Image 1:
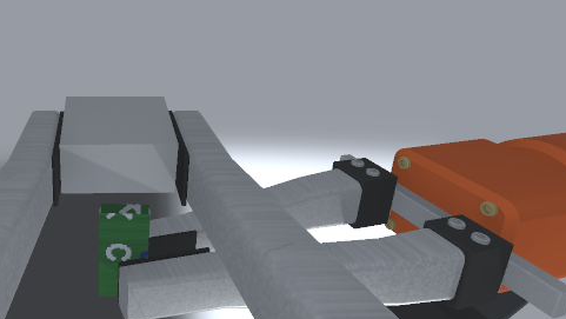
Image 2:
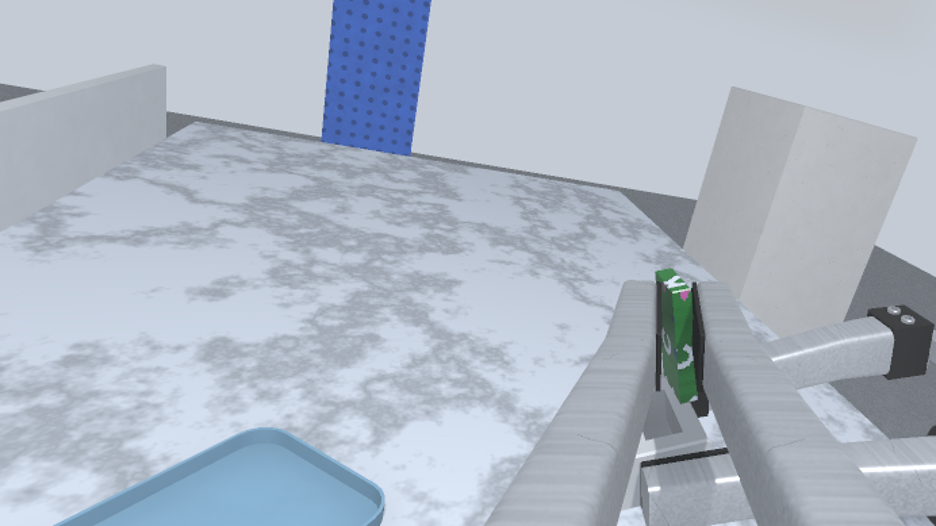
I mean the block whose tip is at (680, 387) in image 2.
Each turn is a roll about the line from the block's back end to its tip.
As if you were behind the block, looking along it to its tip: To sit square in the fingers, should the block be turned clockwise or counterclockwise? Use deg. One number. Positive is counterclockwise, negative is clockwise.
-17

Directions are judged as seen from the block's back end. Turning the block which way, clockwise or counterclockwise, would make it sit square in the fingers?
Clockwise
